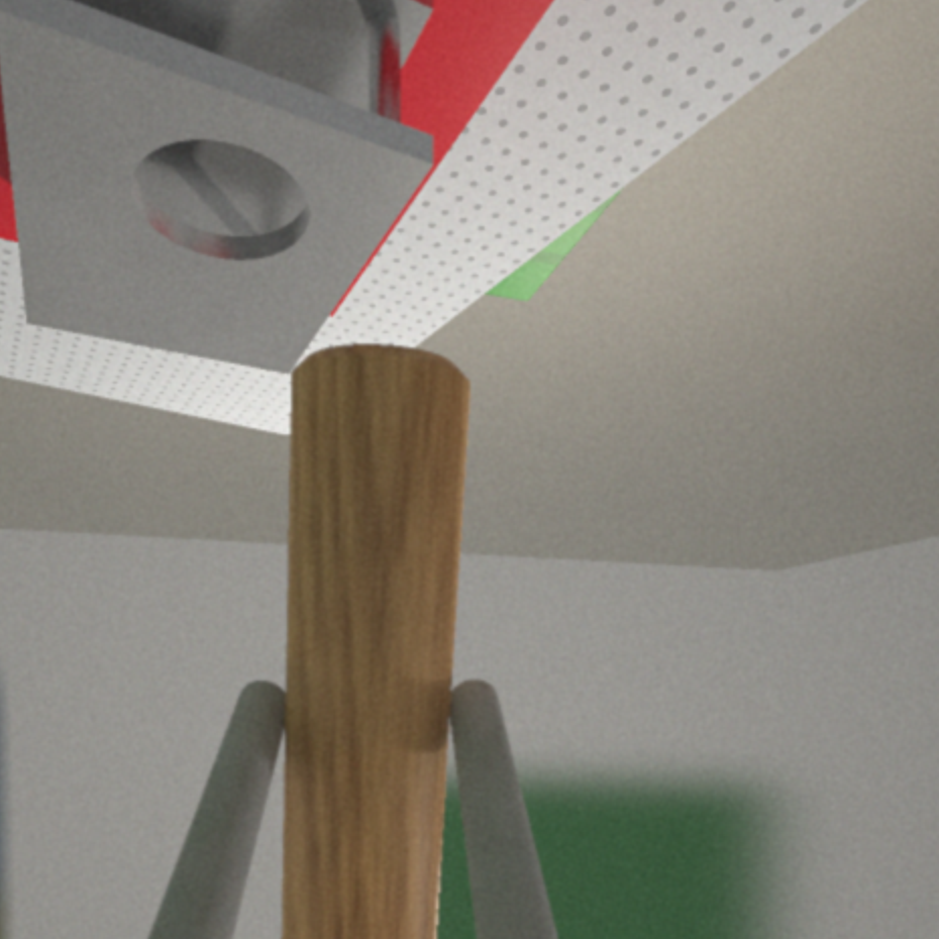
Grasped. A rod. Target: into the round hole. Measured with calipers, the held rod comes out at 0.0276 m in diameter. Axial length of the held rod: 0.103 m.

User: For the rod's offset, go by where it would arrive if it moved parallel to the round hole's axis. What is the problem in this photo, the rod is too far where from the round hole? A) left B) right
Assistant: B
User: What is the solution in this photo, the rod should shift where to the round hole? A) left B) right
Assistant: A
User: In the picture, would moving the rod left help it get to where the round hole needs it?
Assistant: Yes
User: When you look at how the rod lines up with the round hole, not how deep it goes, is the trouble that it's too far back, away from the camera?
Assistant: No
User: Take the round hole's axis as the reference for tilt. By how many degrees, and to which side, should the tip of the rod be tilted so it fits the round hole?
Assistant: 2° to the left
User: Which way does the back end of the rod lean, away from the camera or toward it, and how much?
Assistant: Away from the camera, 10 degrees.
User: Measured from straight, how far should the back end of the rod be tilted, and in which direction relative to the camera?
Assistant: 10°, toward the camera
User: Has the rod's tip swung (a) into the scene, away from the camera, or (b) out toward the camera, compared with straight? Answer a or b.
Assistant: b
